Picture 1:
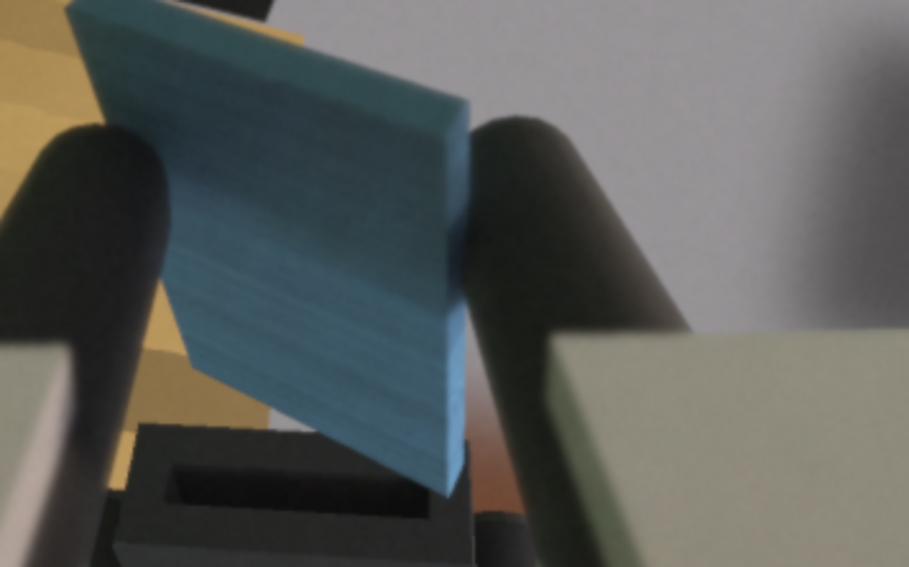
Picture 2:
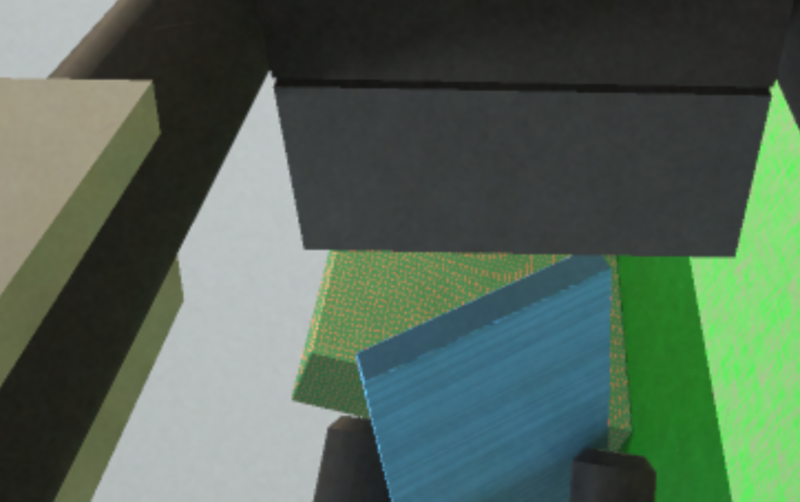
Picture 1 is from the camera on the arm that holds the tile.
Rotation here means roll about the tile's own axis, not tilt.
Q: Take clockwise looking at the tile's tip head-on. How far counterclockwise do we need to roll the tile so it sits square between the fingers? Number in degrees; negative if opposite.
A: -30
